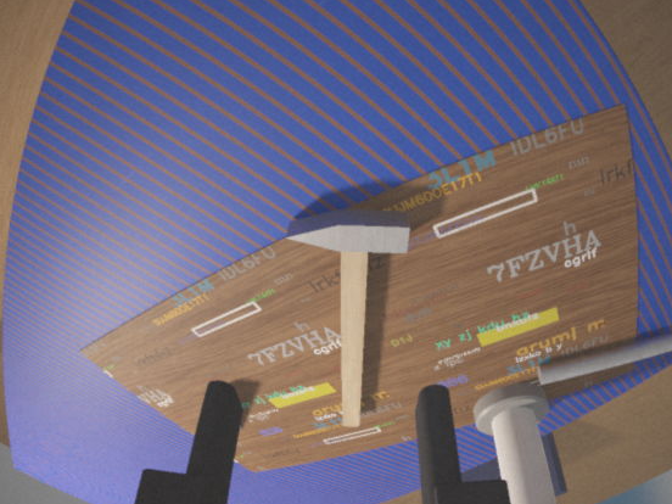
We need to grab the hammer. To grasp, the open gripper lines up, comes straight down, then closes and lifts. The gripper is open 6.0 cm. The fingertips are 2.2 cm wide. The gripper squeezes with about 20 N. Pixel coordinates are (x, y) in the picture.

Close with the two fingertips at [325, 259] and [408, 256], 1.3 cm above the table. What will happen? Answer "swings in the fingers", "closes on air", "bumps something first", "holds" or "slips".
holds
